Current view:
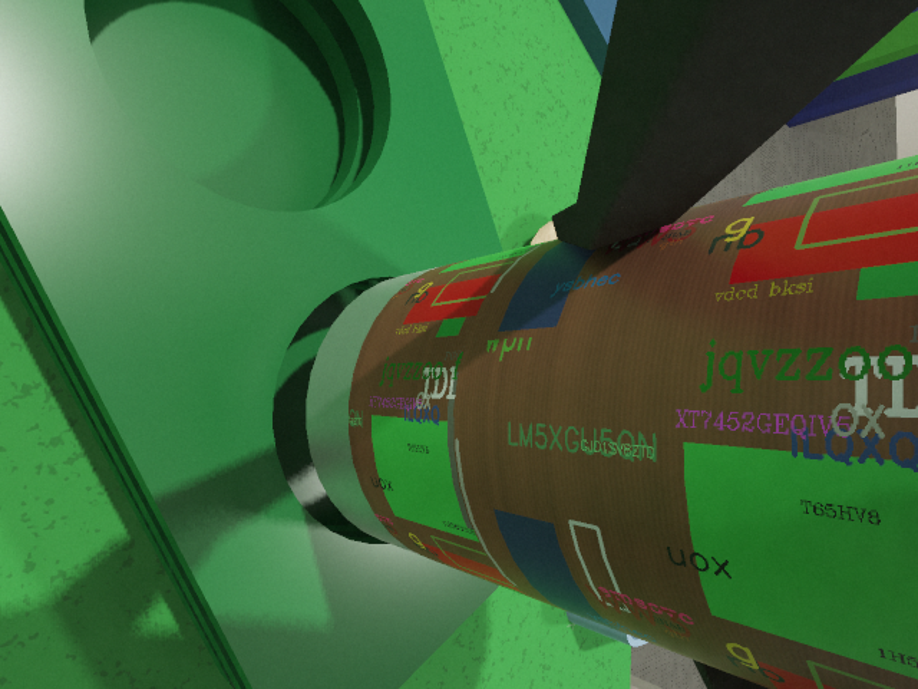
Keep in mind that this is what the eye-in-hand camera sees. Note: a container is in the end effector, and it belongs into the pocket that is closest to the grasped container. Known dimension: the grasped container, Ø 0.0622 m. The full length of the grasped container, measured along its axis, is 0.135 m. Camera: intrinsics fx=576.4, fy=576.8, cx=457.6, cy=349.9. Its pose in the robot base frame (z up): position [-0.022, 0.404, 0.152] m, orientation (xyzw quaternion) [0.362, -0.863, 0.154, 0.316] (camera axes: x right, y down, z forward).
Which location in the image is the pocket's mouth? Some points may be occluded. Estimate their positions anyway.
(399, 408)

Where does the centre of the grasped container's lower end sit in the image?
(424, 407)

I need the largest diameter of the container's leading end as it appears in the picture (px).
249

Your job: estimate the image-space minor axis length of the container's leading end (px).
197

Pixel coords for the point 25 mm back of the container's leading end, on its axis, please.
(499, 411)

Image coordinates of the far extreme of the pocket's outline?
(493, 414)

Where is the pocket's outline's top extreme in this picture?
(409, 279)

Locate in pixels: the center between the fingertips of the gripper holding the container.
(640, 408)

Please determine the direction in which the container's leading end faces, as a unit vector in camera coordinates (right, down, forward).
[-0.65, 0.04, 0.75]

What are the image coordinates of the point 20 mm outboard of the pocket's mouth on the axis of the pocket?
(451, 411)

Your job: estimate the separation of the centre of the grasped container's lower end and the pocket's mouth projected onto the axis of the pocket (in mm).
9

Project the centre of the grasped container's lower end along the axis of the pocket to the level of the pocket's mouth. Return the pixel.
(401, 405)

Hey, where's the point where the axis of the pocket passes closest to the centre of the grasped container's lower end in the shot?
(421, 409)

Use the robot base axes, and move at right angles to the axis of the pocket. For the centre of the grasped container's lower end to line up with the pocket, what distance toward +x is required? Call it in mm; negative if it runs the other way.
0

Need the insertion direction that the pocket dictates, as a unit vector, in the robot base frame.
[0.00, 0.00, -1.00]

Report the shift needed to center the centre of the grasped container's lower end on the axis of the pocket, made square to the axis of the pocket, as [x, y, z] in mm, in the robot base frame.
[0.1, 0.9, 0.0]

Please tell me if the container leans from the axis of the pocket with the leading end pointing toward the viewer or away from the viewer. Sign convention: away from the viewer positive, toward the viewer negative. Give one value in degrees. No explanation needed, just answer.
0

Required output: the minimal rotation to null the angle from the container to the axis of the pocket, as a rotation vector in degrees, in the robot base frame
[0, 0, 0]

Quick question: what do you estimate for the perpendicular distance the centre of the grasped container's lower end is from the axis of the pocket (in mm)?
1
